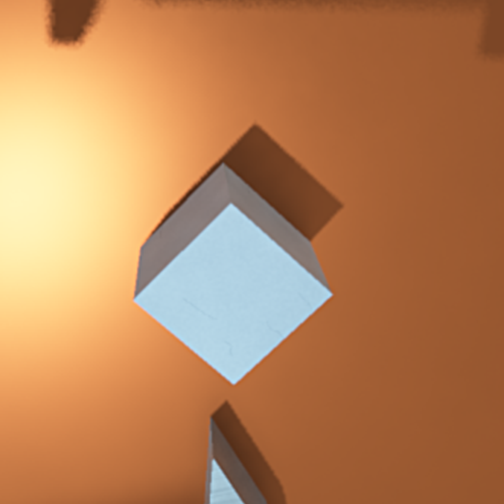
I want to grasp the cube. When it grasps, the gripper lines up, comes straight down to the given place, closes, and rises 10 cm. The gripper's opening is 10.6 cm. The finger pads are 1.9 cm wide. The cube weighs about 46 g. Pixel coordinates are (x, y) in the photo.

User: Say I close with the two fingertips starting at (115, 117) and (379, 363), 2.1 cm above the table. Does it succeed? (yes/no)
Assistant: yes
